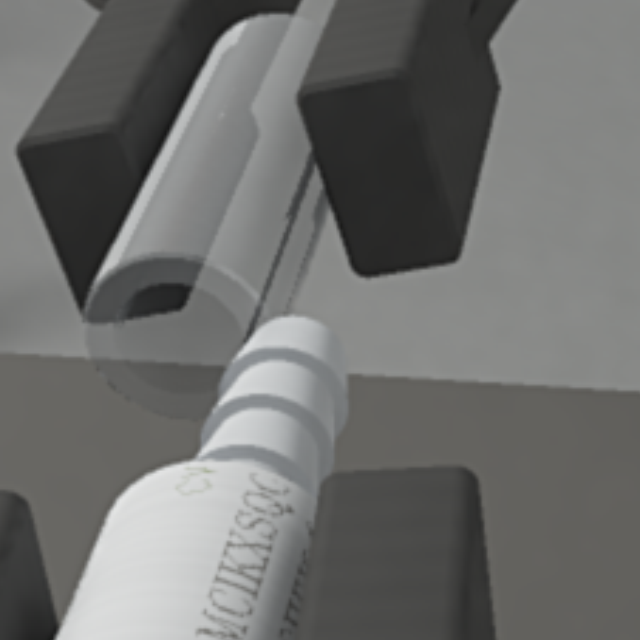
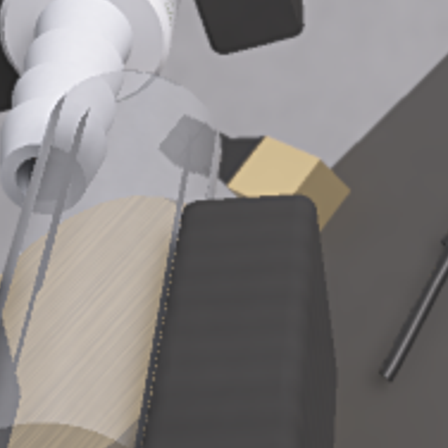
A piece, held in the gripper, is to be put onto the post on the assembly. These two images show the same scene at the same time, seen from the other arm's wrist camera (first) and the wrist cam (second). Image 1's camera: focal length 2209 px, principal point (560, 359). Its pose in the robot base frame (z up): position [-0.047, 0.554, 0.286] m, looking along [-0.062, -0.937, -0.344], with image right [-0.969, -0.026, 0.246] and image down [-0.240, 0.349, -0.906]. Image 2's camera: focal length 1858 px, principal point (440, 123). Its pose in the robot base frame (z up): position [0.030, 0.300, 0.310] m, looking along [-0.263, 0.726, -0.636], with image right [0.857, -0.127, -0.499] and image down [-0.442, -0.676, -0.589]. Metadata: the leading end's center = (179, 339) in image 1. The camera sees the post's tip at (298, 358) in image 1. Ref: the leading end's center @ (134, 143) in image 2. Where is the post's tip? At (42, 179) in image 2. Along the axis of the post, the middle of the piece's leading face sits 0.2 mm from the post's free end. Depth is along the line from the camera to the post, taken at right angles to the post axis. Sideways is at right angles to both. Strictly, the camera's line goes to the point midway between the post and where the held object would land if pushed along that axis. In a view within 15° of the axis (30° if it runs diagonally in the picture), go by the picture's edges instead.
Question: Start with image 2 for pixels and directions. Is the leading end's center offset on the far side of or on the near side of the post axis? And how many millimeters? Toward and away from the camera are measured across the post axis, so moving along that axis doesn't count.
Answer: 5.6 mm to the near side
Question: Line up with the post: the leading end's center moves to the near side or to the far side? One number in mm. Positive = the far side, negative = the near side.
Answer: 5.6
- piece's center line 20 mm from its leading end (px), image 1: (237, 204)
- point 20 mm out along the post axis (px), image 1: (343, 221)
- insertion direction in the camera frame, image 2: [-0.02, -0.54, 0.84]
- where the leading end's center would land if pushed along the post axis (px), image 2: (134, 142)
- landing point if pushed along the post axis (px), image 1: (179, 341)
